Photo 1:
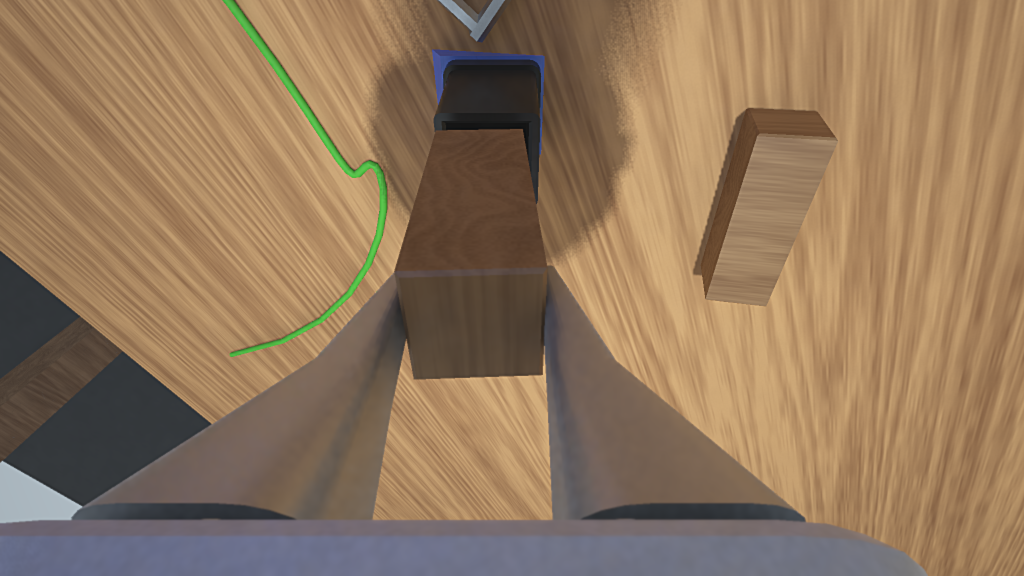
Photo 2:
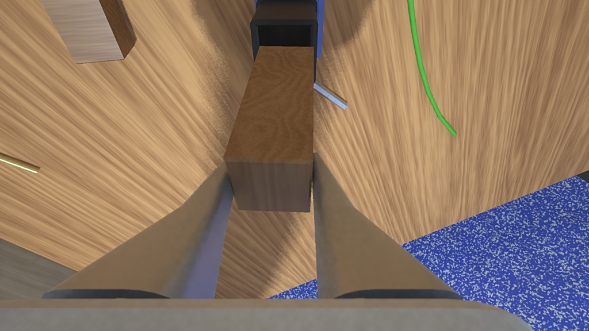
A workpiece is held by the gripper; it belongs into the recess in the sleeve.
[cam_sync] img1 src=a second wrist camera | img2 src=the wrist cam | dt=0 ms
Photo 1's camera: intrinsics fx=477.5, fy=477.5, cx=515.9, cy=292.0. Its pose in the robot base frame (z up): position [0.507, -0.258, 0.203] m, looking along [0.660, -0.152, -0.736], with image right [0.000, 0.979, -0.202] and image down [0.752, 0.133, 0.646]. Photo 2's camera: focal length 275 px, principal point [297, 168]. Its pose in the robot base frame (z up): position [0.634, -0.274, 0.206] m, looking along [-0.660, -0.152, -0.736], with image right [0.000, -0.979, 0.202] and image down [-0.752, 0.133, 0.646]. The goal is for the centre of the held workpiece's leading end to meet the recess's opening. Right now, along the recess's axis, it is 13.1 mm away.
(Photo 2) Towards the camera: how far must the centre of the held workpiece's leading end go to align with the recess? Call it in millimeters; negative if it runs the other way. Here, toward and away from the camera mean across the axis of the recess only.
+3.8
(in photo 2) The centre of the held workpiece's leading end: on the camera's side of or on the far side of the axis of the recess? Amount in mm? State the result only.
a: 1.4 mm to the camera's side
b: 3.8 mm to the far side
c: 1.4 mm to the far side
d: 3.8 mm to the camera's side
b
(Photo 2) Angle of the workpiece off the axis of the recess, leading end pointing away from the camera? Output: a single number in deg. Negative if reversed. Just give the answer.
-6
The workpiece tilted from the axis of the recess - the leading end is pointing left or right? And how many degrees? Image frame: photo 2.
Right, 2°
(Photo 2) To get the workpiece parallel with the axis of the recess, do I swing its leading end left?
Yes
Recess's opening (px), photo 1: [488, 163]
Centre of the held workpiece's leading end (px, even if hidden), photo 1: [481, 170]
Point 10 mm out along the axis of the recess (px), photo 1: [487, 177]
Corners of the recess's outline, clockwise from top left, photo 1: [445, 124], [529, 124], [527, 198], [452, 198]
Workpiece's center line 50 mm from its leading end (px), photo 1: [478, 250]
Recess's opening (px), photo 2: [285, 54]
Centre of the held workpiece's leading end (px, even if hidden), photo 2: [287, 71]
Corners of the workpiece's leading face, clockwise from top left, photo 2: [261, 47], [312, 47], [310, 92], [265, 91]
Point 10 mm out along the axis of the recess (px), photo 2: [284, 61]
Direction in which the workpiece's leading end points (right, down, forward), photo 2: [0.04, -0.73, 0.69]
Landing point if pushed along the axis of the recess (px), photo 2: [288, 61]
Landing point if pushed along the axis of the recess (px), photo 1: [483, 152]
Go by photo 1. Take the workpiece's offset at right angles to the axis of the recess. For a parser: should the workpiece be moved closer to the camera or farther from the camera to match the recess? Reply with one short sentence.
It should be moved farther from the camera.
